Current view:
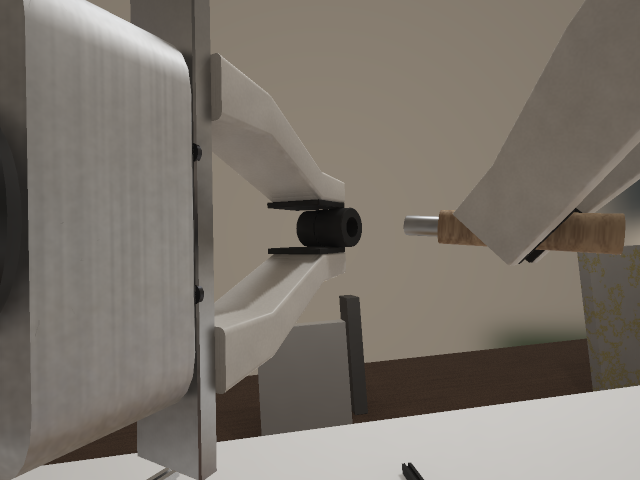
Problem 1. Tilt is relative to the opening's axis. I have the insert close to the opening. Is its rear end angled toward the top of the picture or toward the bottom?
Bottom

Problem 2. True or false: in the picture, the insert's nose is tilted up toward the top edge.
True

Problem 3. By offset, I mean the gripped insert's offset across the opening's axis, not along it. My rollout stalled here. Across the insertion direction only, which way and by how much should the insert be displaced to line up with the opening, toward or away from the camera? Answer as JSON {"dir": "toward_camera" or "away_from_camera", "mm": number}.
{"dir": "toward_camera", "mm": 1}

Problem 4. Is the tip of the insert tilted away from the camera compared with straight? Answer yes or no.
no

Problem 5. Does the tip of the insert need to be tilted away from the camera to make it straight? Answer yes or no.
yes
